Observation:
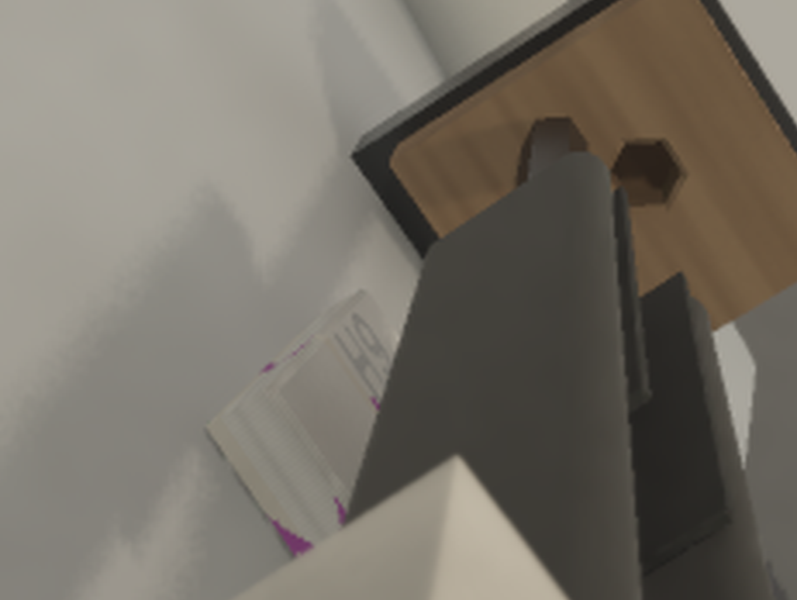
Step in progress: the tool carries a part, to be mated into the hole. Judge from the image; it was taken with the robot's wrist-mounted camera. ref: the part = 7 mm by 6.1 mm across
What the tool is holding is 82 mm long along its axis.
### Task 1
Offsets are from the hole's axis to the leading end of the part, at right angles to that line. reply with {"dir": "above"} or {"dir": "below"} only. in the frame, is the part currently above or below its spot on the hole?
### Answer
{"dir": "above"}

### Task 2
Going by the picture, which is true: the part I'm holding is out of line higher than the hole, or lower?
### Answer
higher

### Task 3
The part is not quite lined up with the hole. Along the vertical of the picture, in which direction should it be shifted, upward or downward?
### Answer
Downward

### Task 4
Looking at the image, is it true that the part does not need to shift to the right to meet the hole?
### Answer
No

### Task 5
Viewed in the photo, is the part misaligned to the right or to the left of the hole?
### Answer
Left

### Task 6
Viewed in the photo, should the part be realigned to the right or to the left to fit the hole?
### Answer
Right
